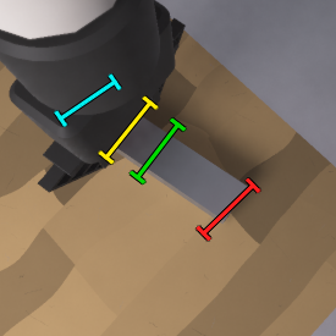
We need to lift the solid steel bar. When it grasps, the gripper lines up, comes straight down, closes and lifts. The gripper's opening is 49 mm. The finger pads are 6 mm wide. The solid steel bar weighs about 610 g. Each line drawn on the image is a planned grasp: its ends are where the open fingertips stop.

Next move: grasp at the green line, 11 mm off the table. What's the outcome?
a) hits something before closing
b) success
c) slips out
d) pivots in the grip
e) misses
b
